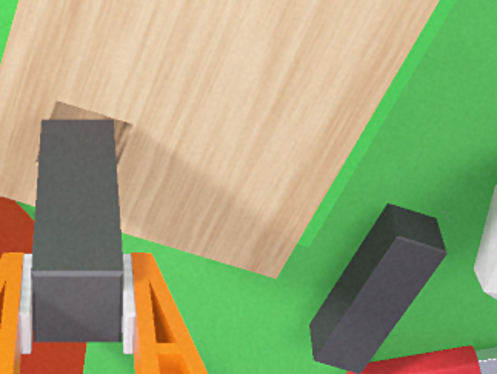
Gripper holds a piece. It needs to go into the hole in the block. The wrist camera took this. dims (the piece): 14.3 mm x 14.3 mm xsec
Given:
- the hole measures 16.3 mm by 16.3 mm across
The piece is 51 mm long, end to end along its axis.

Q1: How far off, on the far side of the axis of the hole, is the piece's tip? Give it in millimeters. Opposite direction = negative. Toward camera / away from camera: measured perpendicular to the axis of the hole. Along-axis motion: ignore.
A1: -2.0
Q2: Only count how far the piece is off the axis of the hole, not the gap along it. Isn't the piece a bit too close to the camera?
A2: Yes
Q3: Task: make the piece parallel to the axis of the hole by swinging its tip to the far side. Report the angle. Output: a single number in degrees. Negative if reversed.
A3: -6
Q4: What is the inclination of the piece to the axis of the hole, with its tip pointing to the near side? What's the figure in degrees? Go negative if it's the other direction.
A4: -6
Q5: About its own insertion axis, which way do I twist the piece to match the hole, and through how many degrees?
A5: Clockwise, through 17 degrees.
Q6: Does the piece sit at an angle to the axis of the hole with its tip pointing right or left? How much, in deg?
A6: left, 5°
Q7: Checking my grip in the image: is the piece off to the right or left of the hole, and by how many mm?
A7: Left, 1.1 mm
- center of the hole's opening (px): (83, 144)
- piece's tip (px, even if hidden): (77, 148)
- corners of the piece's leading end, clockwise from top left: (44, 120), (110, 120), (109, 176), (45, 176)
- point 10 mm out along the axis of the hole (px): (78, 173)
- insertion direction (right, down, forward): [0.11, -0.58, 0.81]
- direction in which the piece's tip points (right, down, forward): [0.00, -0.50, 0.87]
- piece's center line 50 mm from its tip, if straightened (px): (42, 329)
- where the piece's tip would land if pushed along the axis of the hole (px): (79, 135)
